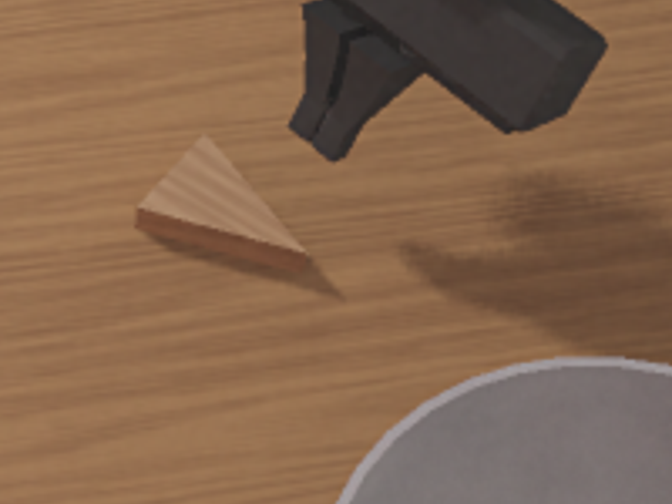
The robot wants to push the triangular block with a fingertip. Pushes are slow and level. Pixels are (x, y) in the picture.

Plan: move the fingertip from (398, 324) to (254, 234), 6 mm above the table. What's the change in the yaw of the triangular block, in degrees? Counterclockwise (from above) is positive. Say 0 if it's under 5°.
0

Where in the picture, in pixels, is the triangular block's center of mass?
(214, 207)
